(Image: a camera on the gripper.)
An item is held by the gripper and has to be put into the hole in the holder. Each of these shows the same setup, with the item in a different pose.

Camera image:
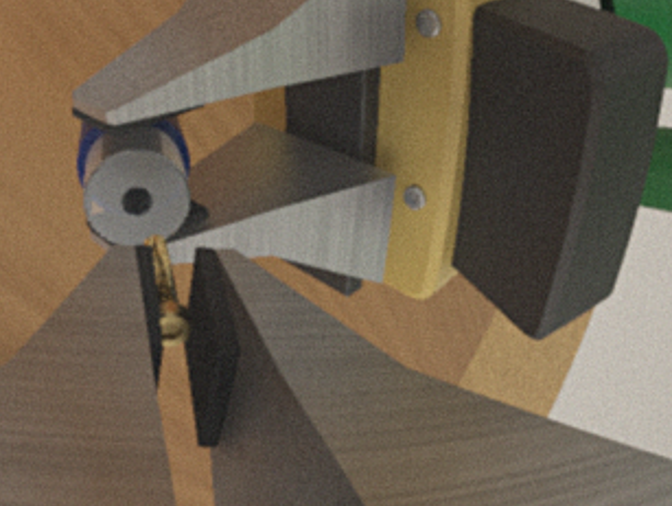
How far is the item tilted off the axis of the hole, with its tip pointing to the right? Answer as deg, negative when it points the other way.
-2

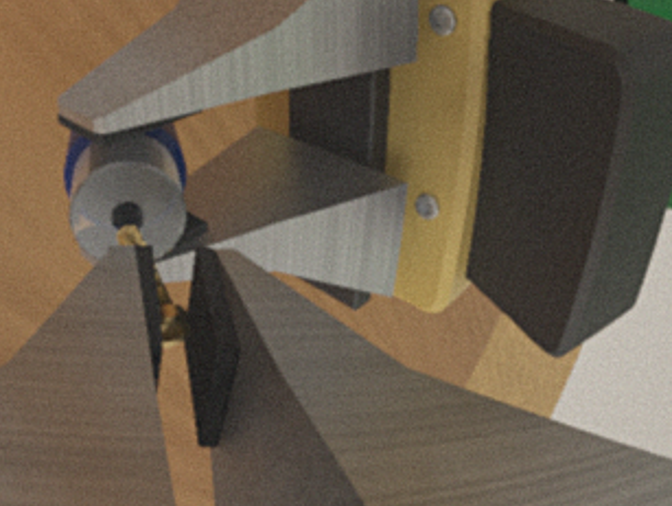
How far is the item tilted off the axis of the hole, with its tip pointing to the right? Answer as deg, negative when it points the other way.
-14

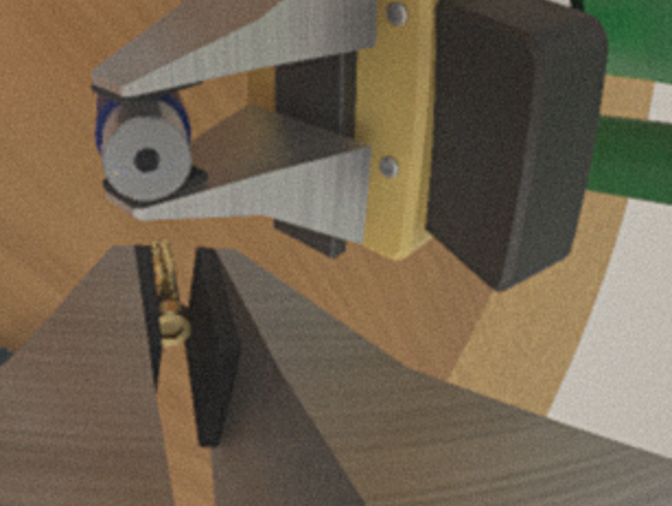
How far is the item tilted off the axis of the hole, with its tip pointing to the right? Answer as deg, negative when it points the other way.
0

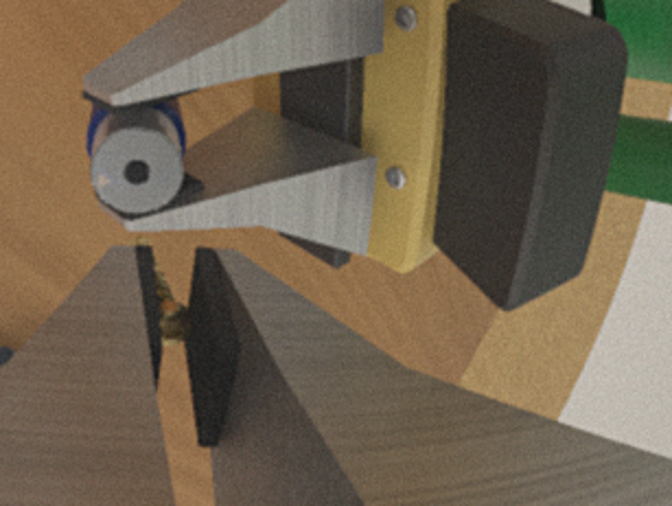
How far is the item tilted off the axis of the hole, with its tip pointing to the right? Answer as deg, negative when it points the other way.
-12

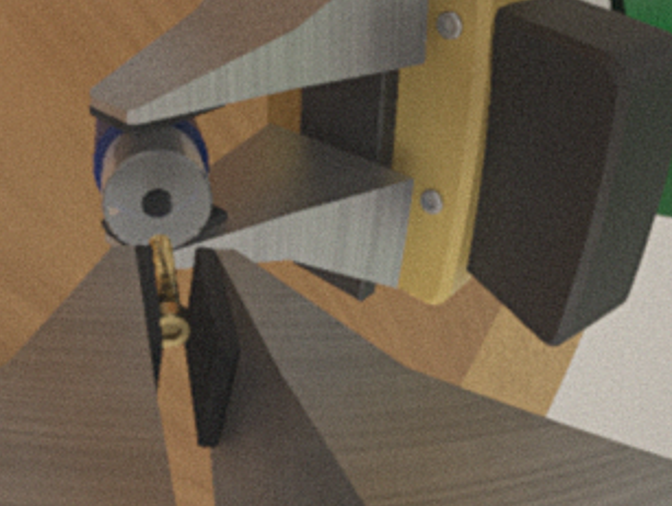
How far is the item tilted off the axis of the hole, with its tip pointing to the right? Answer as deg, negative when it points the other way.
1
